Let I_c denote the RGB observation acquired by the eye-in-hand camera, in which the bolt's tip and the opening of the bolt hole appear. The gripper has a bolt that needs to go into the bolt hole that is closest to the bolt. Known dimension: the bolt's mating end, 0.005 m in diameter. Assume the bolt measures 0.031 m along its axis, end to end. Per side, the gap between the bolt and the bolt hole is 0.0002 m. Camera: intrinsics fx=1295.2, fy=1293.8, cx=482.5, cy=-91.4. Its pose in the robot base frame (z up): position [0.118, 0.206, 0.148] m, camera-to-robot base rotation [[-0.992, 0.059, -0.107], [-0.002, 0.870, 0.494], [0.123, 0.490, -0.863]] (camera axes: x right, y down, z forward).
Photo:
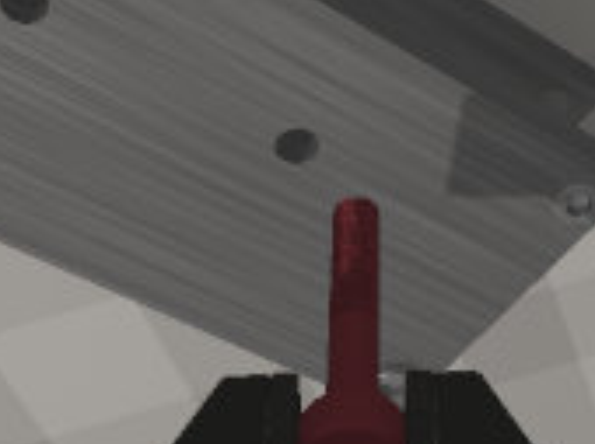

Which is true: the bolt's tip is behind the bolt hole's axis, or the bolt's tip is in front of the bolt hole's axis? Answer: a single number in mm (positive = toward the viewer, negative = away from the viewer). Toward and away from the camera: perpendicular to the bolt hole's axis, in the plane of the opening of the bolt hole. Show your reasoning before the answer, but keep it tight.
Tip at [356, 212], bolt hole at [297, 146]
Gap along the axis ≈ 17.9 mm
Pushed straight in, it lands at [350, 107]
Its miss has a component of 36.0 px toward the viewer
Scale that way ≈ 6.62 px/mm
Offset = 36.0 / 6.62 = 5.4 mm
So: 5.4
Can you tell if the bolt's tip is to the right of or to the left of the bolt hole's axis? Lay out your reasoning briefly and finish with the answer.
Tip at [356, 212], bolt hole at [297, 146]
Gap along the axis ≈ 17.9 mm
Pushed straight in, it lands at [350, 107]
Its miss has a component of 54.5 px to the right
Scale that way ≈ 8.46 px/mm
Offset = 54.5 / 8.46 = 6.4 mm
So: Right
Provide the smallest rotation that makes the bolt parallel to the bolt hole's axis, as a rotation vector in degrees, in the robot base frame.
[1, -3, 0]
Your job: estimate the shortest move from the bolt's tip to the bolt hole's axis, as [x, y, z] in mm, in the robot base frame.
[6.6, 5.2, 0.0]
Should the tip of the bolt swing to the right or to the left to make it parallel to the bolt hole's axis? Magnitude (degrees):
3° left
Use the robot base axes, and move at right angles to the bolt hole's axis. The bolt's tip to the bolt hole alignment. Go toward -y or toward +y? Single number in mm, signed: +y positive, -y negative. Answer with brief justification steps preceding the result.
Move to the right ≈ -6.4 mm, along [-1.00, 0.04, 0.00]
Move away from the viewer ≈ 5.4 mm, along [0.04, 1.00, 0.00]
y: -6.4 × 0.04 + 5.4 × 1.0 = 5.1 mm
So: 5.1
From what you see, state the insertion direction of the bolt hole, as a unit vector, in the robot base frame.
[0.00, 0.00, -1.00]
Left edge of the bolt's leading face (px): [333, 213]
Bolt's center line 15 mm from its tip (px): [354, 322]
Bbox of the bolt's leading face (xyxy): [333, 195, 379, 229]
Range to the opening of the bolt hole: 15.9 cm
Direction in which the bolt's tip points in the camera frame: [-0.07, -0.50, 0.86]
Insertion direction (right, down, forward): [-0.12, -0.49, 0.86]
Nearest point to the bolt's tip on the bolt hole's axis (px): [296, 254]
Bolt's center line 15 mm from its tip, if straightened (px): [362, 320]
